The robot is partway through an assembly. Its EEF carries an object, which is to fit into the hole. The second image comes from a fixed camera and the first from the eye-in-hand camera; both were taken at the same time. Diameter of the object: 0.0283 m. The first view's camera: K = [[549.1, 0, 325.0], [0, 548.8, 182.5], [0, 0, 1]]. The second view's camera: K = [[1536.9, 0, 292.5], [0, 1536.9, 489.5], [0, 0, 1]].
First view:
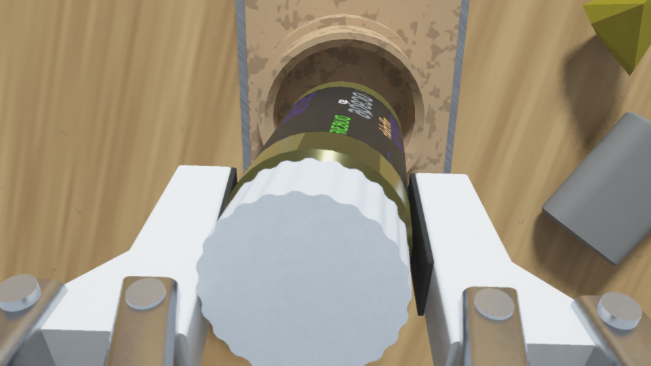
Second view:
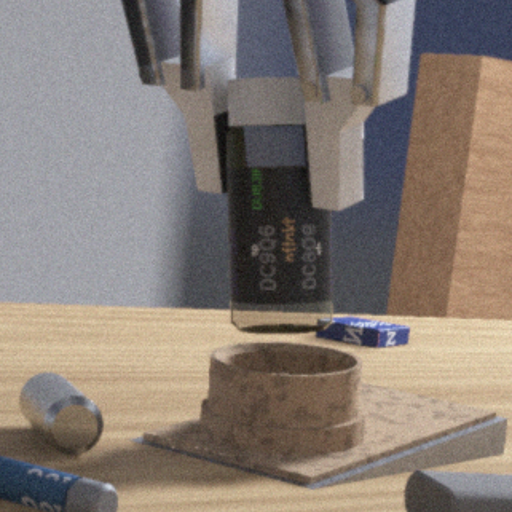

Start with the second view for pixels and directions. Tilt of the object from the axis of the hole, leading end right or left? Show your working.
Leading end at [281, 329]
50 mm back along its center line: [278, 144]
If it were straight, that would be at [290, 145]
The difference has a component of 12.3 px left
At about 3.72 px/mm, that's 12.3 / 3.72 = 3.3 mm
Its rear end leans asin(3.3 / 50) = 4° that way, so its leading end points right
Final answer: Right
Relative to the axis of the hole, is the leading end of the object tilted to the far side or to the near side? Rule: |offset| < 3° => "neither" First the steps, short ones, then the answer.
If it were straight, the object would be seen about 78° from end-on
It's seen about 83° from end-on
Its rear end leans 83 - 78 = 5° to the far side, so its leading end points to the near side
Final answer: Near side
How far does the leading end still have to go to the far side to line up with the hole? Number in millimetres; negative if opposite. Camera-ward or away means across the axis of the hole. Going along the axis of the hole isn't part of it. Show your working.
The second view: leading end at [281, 329], hole at [286, 357]
The first view: leading end at [342, 139], hole at [344, 120]
Let g be the gap along the axis, d the offset away from the second view's camera, and s the offset to the right in the second view
s ≈ -1.8 mm
In the second view it looks 7.9 mm out along the axis: 0.98 g + 0.22 d = 7.9
In the first view it looks 4.3 mm out along the axis: 0.28 g - 0.84 d - 0.46 s = 4.3
Solving: g = 8.4 mm, d = -1.3 mm
Final answer: 1.3
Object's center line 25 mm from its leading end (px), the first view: [332, 175]
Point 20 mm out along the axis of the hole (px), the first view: [347, 146]
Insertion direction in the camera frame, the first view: [0.00, -0.38, 0.92]
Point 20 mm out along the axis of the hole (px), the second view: [290, 287]
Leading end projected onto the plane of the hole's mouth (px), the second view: [279, 358]
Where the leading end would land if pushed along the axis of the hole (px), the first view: [341, 129]
